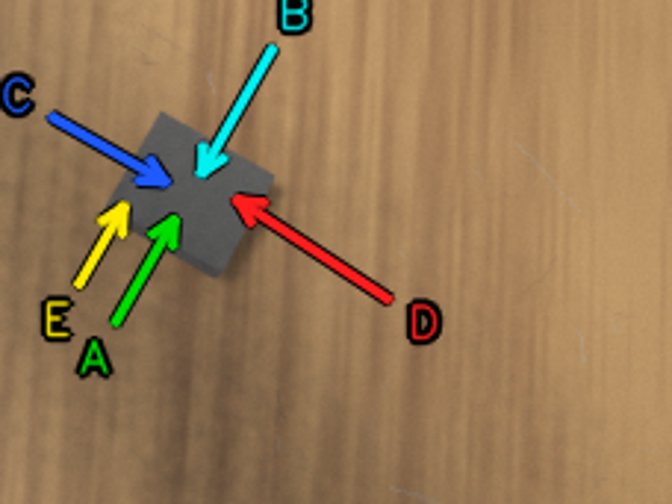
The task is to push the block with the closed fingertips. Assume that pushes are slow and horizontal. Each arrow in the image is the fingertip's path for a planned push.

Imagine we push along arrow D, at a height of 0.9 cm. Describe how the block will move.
It slides, and turns counterclockwise by about 15° (seen from above).
